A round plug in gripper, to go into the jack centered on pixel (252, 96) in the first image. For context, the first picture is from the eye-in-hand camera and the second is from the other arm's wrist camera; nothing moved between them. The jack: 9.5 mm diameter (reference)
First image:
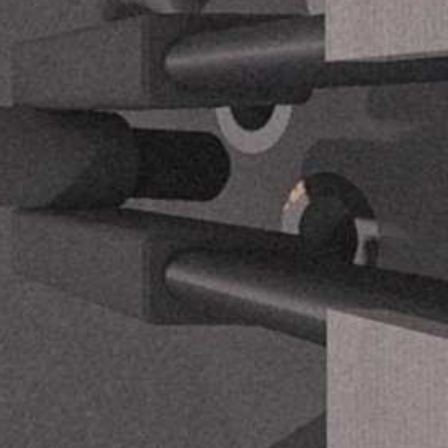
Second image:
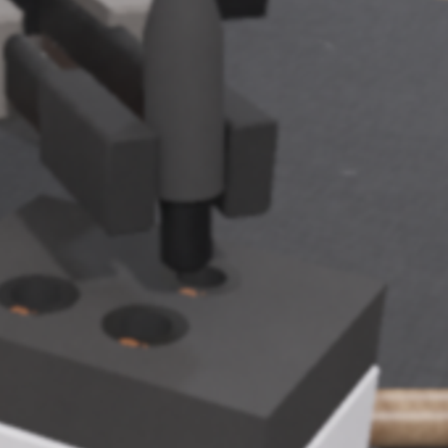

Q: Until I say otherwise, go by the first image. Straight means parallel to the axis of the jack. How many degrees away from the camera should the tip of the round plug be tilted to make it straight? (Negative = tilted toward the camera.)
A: -3°

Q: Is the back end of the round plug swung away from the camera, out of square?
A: No

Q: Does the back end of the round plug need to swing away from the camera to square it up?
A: Yes

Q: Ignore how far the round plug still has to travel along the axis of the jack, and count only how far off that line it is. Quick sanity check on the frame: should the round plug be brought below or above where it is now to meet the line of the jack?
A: Above

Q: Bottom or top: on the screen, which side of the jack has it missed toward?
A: bottom

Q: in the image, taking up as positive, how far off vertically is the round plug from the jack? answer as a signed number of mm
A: -9.3 mm

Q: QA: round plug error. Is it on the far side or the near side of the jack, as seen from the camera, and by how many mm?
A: Near side, 4.2 mm

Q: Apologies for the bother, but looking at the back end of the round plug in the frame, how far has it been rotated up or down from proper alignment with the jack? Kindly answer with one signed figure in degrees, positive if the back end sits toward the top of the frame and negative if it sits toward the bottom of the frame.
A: +2°

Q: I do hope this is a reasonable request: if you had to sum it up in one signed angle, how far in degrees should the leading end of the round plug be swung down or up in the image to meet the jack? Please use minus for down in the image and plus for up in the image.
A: +2°

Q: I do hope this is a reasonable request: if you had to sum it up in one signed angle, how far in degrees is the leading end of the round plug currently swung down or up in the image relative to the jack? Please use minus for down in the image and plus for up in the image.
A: -2°
